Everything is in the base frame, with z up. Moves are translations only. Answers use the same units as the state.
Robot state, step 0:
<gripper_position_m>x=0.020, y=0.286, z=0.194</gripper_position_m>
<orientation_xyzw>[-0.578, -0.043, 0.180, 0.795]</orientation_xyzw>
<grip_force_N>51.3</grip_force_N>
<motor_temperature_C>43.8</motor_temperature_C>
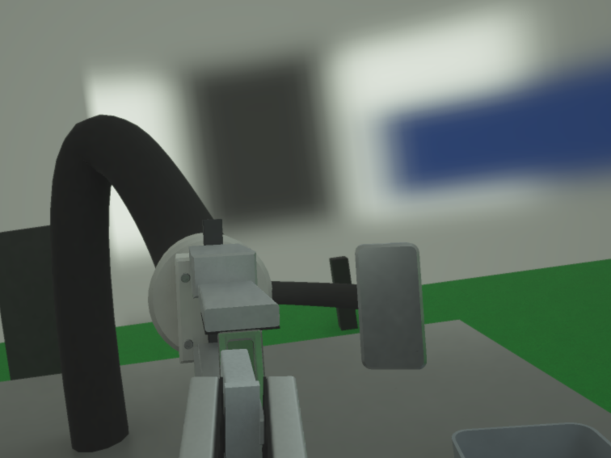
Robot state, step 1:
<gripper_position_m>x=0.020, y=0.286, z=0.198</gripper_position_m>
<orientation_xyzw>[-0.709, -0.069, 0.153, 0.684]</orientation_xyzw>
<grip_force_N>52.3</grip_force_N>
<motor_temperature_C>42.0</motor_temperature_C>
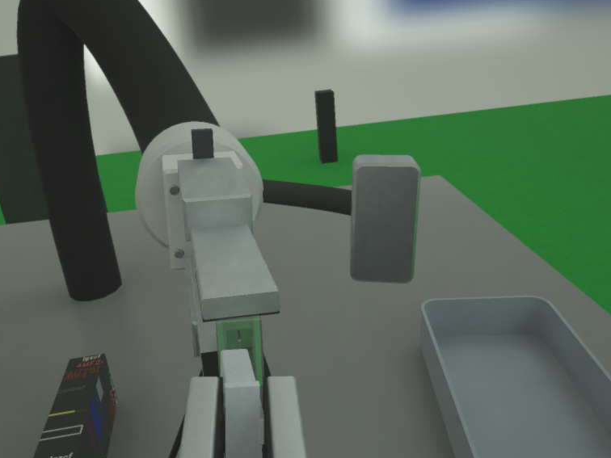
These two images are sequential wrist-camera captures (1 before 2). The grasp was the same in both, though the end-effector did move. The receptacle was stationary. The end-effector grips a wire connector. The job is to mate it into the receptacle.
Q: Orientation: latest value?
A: [-0.709, -0.069, 0.153, 0.684]
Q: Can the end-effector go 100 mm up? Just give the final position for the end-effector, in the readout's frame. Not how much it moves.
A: x=0.020, y=0.286, z=0.298
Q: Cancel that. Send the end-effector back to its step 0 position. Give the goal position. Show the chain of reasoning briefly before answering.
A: Now at x=0.020, y=0.286, z=0.198
Move by x=0.000, y=0.000, z=-0.004
x: 0.020 + 0.000 = 0.020
y: 0.286 + 0.000 = 0.286
z: 0.198 - 0.004 = 0.194
=> x=0.020, y=0.286, z=0.194
